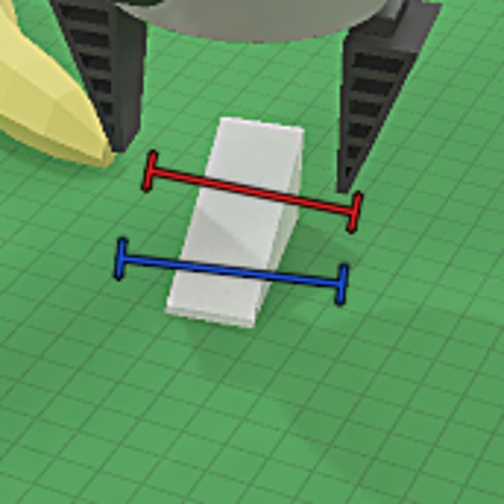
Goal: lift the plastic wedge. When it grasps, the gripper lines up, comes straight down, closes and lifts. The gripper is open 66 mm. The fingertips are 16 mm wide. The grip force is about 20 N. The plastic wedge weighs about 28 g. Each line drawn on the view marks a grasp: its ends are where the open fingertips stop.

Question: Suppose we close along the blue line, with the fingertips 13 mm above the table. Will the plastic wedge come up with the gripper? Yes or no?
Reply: No
